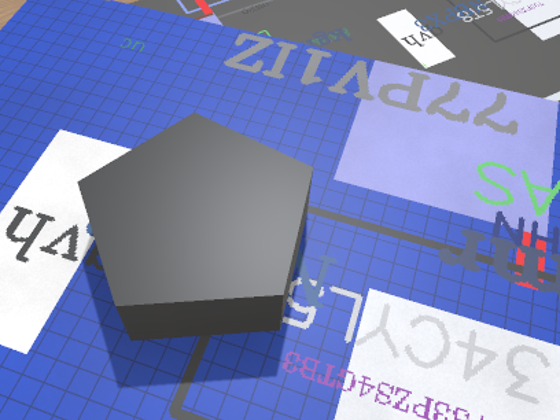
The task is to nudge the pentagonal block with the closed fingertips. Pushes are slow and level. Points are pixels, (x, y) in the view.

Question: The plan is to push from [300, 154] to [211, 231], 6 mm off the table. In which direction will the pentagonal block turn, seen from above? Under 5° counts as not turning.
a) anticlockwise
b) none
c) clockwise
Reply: b
